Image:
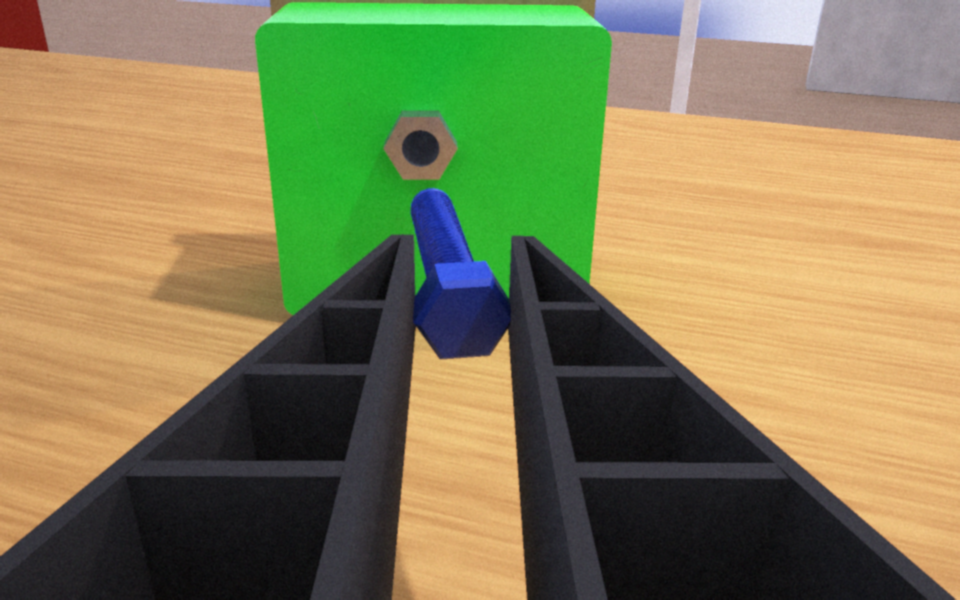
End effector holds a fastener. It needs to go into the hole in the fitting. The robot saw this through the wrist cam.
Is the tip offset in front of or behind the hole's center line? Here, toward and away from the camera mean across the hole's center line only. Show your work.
Tip at (431, 207), hole at (420, 148)
Gap along the axis ≈ 42.8 mm
Pushed straight in, it lands at (430, 140)
Its miss has a component of 8.1 px toward the viewer
Scale that way ≈ 4.2 px/mm
Offset = 8.1 / 4.2 = 1.9 mm
=> In front
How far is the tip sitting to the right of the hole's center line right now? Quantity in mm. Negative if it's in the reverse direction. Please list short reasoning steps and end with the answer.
Tip at (431, 207), hole at (420, 148)
Gap along the axis ≈ 42.8 mm
Pushed straight in, it lands at (430, 140)
Its miss has a component of 10.0 px to the right
Scale that way ≈ 4.32 px/mm
Offset = 10.0 / 4.32 = 2.3 mm
=> +2.3
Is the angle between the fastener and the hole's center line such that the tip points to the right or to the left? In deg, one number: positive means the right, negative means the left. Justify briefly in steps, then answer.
Tip at (431, 207)
30 mm back along its center line: (453, 281)
If it were straight, that would be at (431, 280)
The difference has a component of 21.8 px to the right
At about 6.63 px/mm, that's 21.8 / 6.63 = 3.3 mm
Its rear end leans asin(3.3 / 30) = 6° that way, so its tip points to the left
=> -6
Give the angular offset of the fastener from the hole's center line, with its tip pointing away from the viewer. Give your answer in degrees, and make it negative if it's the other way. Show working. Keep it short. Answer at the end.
Tip at (431, 207)
30 mm back along its center line: (453, 281)
If it were straight, that would be at (431, 280)
The difference has a component of 1.2 px away from the viewer
At about 5.94 px/mm, that's 1.2 / 5.94 = 0.2 mm
Its rear end leans asin(0.2 / 30) = 0° that way
=> 0
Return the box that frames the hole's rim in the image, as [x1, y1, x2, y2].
[401, 130, 439, 166]
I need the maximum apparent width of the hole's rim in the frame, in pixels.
38 px
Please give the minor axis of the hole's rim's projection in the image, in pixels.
36 px
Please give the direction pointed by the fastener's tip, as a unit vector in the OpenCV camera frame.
[-0.17, -0.47, 0.87]
